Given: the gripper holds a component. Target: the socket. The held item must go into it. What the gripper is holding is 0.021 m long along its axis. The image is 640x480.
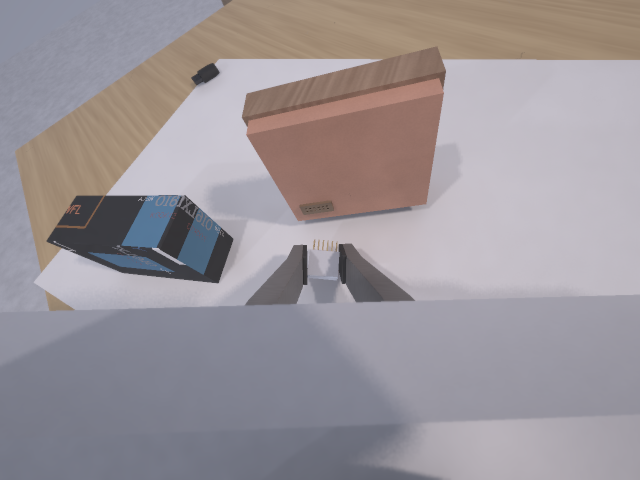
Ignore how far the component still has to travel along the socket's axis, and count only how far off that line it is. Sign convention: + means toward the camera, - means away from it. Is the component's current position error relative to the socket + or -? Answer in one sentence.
The error is -.
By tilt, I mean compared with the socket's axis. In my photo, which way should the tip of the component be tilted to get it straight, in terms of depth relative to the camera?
Away from the camera
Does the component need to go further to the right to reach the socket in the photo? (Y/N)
N
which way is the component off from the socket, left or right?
right
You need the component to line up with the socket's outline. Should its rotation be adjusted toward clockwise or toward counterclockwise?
It should be adjusted toward counterclockwise.
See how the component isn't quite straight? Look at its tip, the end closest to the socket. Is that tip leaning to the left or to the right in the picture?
Right
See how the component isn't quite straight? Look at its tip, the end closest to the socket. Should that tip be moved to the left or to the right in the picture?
Left
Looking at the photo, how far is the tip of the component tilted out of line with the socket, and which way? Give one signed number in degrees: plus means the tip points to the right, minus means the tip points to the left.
6°
